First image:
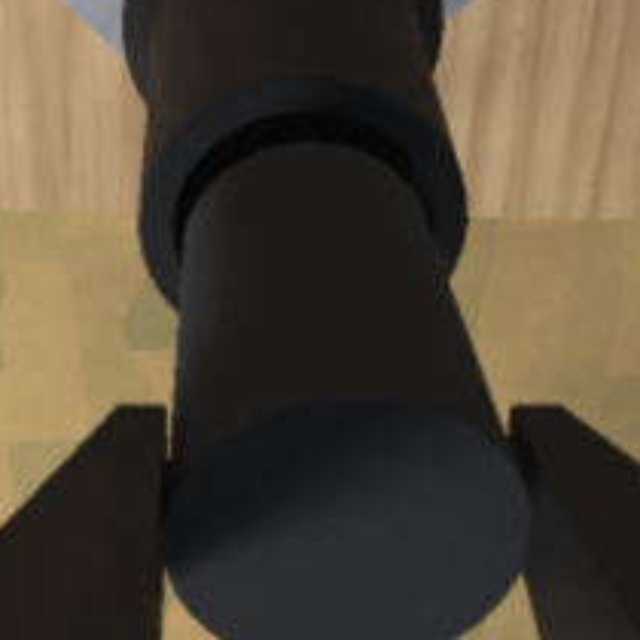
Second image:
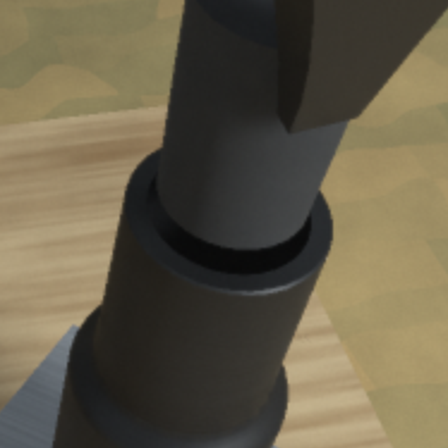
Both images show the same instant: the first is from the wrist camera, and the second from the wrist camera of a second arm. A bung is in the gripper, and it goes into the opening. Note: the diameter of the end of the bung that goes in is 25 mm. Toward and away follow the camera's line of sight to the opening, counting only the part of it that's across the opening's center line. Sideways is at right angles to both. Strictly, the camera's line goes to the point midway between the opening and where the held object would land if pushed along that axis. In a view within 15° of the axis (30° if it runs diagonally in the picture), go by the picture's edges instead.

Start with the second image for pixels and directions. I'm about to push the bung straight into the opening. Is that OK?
Yes. It's lined up and straight, so slide it straight in.

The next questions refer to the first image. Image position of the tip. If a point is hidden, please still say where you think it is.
x=305, y=250

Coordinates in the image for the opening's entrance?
x=302, y=228

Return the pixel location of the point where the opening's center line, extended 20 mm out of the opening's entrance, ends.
x=315, y=348

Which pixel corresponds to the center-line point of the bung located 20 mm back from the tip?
x=323, y=377

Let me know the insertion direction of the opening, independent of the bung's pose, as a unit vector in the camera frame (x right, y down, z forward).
[0.00, -0.54, 0.84]

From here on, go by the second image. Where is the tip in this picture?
x=232, y=191

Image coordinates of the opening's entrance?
x=228, y=209

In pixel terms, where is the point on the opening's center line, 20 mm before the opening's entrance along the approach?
x=255, y=120

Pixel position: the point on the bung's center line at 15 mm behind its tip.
x=252, y=122

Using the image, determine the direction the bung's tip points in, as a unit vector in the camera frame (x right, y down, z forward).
[-0.02, 0.70, 0.72]

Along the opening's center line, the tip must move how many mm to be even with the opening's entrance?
4.5 mm

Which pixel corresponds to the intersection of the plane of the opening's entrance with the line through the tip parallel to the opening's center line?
x=226, y=209

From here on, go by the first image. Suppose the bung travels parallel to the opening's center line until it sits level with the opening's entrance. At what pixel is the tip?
x=303, y=226
